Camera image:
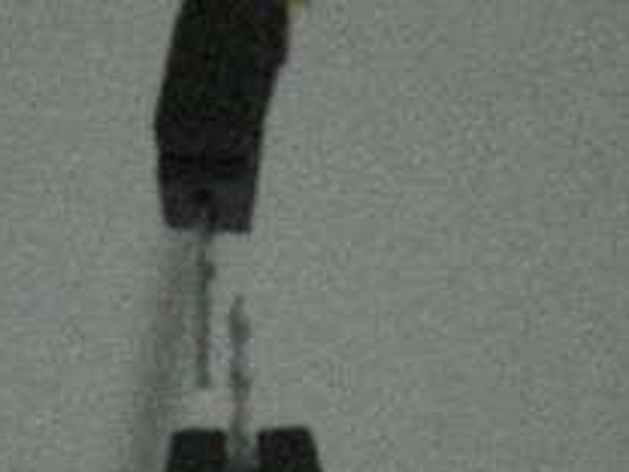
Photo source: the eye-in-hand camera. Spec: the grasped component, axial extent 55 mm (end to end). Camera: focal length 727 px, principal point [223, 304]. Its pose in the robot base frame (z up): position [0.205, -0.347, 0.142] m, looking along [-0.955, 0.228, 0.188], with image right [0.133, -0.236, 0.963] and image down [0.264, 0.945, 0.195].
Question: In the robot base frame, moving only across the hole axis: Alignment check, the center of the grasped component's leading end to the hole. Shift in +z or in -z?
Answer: -z
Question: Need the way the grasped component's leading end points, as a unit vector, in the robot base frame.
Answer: [-0.78, -0.62, -0.05]
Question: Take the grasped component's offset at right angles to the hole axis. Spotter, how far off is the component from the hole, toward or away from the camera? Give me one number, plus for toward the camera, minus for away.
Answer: +2 mm
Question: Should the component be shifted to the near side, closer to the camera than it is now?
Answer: No
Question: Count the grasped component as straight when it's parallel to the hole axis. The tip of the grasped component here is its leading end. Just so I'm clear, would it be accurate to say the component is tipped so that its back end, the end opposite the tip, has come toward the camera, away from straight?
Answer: Yes
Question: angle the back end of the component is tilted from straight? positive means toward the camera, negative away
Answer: +6°
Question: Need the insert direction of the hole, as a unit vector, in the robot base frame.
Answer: [-0.72, -0.69, -0.08]
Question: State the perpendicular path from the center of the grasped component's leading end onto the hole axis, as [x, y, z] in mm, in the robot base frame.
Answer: [-2.4, 3.1, -5.7]
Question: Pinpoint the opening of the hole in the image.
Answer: [205, 196]
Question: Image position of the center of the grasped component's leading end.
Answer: [239, 300]
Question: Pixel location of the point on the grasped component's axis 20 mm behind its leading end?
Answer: [241, 395]
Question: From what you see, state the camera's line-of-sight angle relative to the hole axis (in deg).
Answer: 51°
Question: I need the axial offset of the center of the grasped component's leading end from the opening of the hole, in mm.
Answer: 26 mm
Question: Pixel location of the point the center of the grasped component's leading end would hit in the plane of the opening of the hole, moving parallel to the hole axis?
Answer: [237, 189]
